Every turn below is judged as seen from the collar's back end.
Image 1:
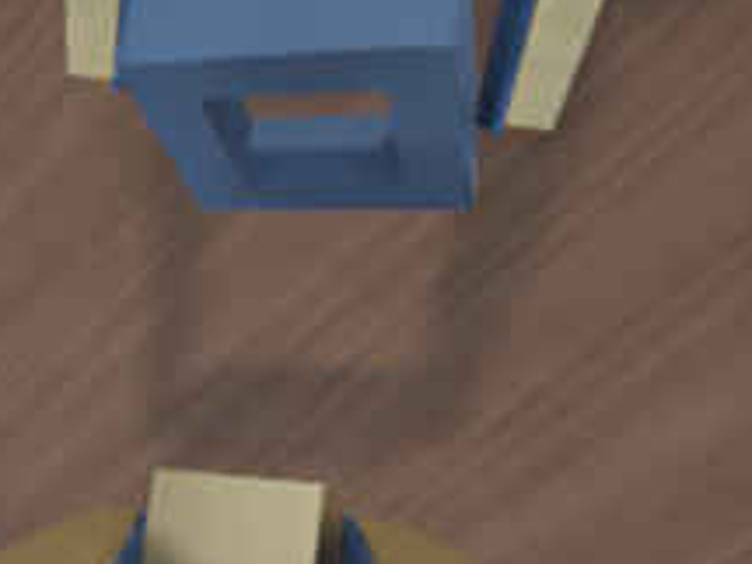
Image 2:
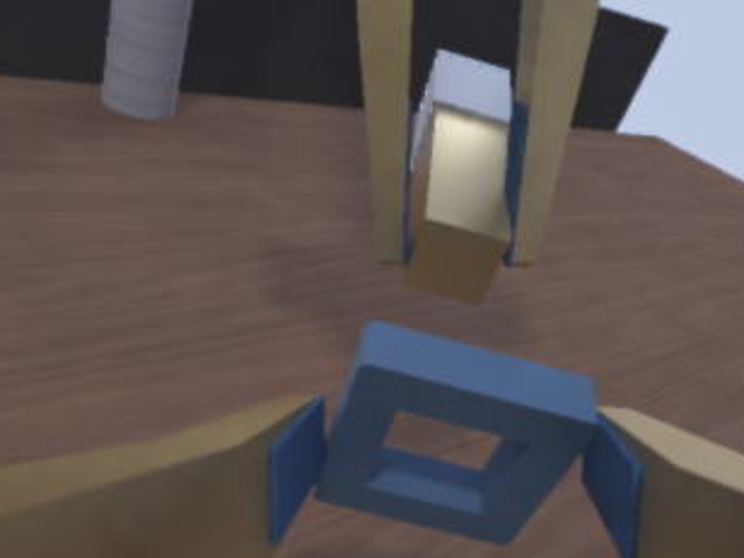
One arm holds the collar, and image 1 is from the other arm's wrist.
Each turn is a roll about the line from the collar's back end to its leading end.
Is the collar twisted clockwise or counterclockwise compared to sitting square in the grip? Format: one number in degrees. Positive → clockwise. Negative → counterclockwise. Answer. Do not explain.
18
